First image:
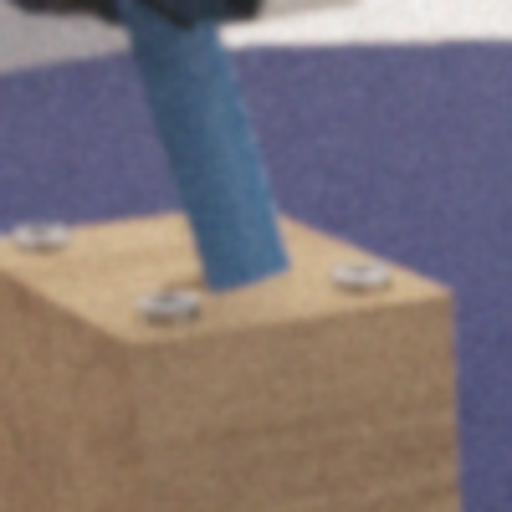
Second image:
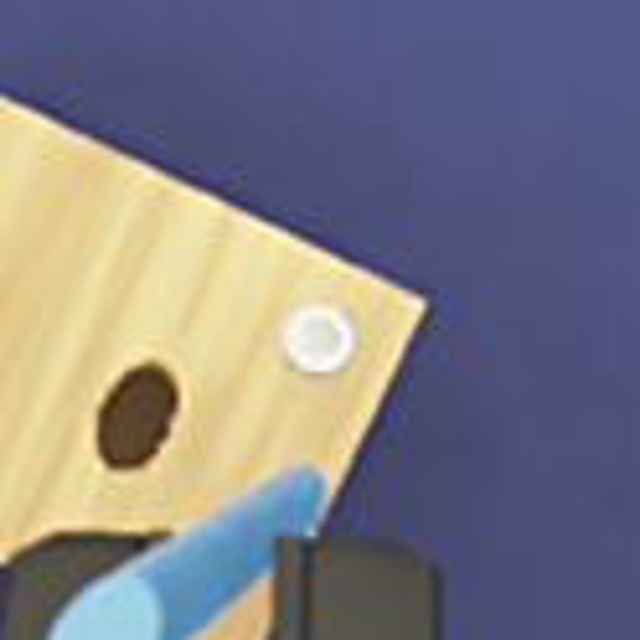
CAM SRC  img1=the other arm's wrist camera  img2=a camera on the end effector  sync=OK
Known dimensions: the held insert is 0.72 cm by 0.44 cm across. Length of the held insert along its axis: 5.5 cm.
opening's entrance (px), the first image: (206, 282)
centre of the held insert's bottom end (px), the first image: (250, 280)
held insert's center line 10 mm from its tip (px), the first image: (212, 155)
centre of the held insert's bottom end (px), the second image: (287, 509)
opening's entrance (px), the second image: (137, 417)
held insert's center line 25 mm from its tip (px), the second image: (221, 559)
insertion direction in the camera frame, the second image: [-0.05, 0.01, 1.00]
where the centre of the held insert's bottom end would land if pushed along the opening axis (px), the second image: (284, 508)
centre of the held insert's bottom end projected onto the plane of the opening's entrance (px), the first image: (253, 315)
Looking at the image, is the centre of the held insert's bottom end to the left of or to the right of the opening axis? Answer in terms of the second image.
right
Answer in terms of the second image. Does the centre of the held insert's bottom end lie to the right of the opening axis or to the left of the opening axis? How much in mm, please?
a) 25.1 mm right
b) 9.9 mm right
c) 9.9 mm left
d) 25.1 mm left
b
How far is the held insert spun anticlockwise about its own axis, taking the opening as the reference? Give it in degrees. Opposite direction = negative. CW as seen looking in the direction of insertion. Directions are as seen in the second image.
-6
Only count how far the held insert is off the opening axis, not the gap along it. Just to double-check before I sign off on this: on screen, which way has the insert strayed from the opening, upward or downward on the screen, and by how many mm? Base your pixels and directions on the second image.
Downward, 6.1 mm
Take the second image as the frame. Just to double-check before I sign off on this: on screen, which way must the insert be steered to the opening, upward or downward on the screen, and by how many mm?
Upward, 6.1 mm
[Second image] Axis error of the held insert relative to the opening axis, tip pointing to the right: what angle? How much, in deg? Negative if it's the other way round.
13
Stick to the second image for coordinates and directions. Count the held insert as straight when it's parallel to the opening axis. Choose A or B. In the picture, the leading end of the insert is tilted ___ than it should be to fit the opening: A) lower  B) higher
B
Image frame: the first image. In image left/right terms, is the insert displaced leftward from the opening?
No
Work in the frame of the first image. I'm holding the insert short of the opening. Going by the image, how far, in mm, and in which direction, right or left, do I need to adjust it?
3.5 mm, left
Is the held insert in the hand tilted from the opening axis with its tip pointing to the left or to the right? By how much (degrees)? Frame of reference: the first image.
13° right
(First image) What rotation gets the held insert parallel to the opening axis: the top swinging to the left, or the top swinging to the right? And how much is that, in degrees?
13° right
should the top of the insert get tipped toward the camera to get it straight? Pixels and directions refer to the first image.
yes
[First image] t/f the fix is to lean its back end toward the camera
true
